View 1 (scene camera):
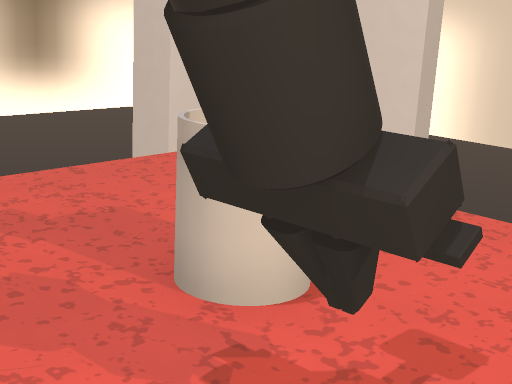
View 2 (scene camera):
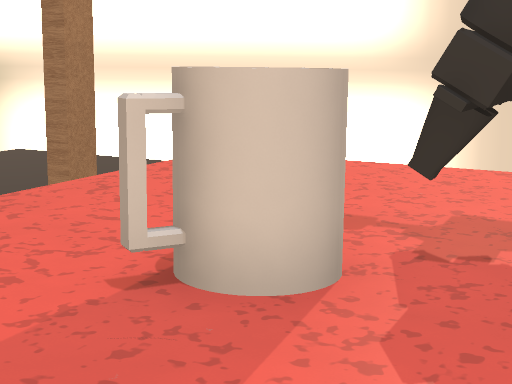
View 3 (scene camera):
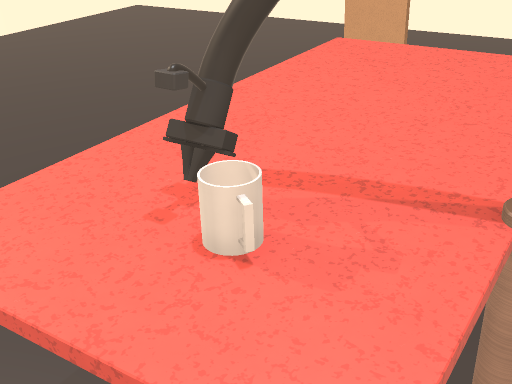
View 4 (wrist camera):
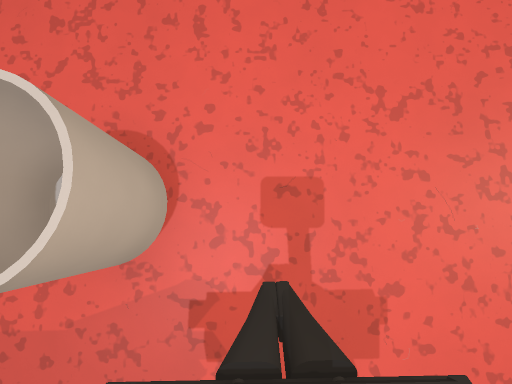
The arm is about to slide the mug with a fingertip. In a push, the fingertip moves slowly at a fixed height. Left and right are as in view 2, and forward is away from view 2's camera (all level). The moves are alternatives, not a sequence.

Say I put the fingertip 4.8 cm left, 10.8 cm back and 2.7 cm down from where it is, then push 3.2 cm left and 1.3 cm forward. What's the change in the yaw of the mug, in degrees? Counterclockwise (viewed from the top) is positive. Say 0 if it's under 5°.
0

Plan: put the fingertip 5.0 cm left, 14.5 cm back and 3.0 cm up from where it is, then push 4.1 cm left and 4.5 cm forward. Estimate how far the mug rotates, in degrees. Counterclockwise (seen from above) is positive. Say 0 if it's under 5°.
0
